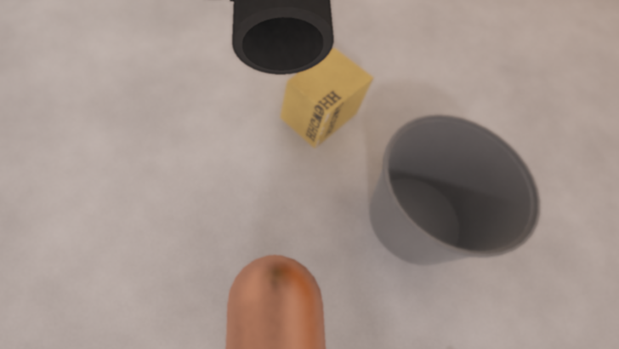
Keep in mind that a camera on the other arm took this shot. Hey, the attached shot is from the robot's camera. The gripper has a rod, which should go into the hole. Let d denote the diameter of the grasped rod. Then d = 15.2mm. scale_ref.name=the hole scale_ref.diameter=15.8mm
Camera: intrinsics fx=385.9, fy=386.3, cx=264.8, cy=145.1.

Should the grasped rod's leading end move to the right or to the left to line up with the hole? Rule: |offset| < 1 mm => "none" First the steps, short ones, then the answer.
Tip at (274, 256), hole at (282, 46)
Gap along the axis ≈ 38.6 mm
Pushed straight in, it lands at (272, 65)
Its miss has a component of 10.8 px to the left
Scale that way ≈ 4.97 px/mm
Offset = 10.8 / 4.97 = 2.2 mm
=> right
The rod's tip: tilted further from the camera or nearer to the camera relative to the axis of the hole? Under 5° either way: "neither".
neither
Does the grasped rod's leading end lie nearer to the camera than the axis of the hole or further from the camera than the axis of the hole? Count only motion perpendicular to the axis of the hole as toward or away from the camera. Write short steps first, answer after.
Tip at (274, 256), hole at (282, 46)
Gap along the axis ≈ 38.6 mm
Pushed straight in, it lands at (272, 65)
Its miss has a component of 18.7 px further from the camera
Scale that way ≈ 3.11 px/mm
Offset = 18.7 / 3.11 = 6.0 mm
=> further
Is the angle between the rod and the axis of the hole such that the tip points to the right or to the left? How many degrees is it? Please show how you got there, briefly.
Tip at (274, 256)
10 mm back along its center line: (275, 322)
If it were straight, that would be at (275, 322)
The difference has a component of 0.0 px to the right
At about 6.41 px/mm, that's 0.0 / 6.41 = 0.0 mm
Its tail end leans asin(0.0 / 10) = 0° that way
=> 0°
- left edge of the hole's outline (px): (242, 47)
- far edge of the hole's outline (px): (282, 70)
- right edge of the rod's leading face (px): (283, 256)
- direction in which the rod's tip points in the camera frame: [0.00, -0.91, 0.42]
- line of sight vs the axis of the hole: 51°
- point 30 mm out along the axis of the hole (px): (286, 195)
